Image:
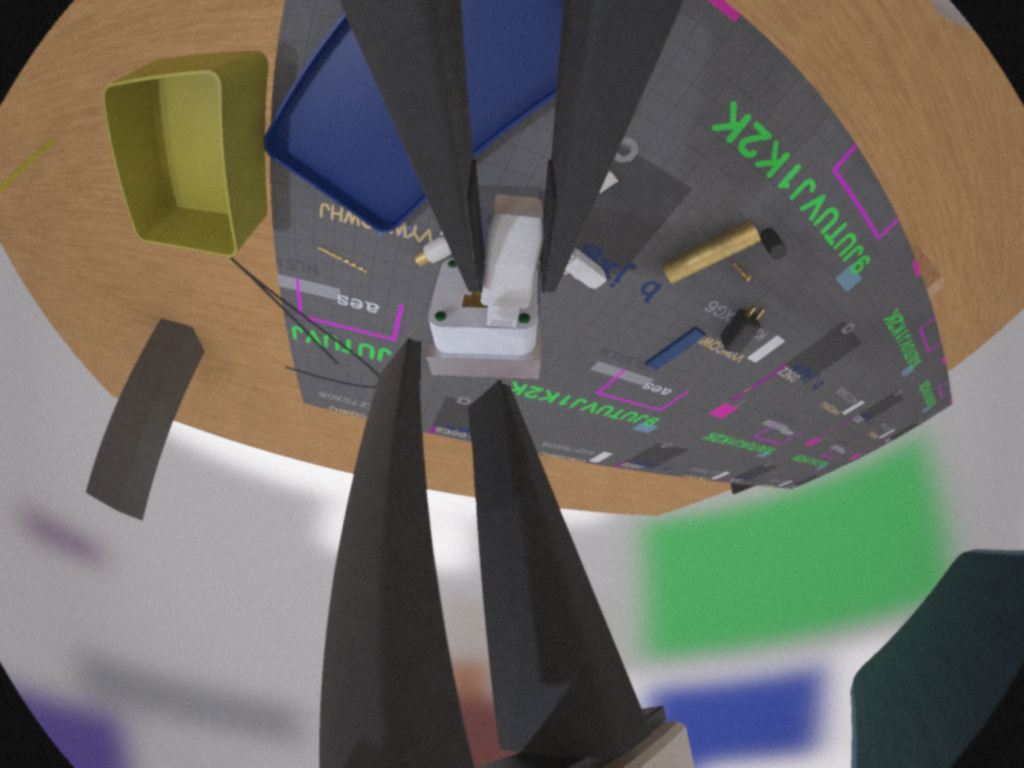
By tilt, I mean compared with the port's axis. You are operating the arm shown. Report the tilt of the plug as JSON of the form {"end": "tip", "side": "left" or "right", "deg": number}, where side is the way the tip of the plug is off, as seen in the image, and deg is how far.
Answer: {"end": "tip", "side": "left", "deg": 6}
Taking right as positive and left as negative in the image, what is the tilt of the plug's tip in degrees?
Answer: -6°
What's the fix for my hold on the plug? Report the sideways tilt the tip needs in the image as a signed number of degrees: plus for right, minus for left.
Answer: 6°
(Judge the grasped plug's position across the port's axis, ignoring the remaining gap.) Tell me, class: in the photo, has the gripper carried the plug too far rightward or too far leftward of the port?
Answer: It has carried it too far rightward.
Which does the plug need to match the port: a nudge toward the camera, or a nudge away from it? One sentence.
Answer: It needs a nudge away from the camera.
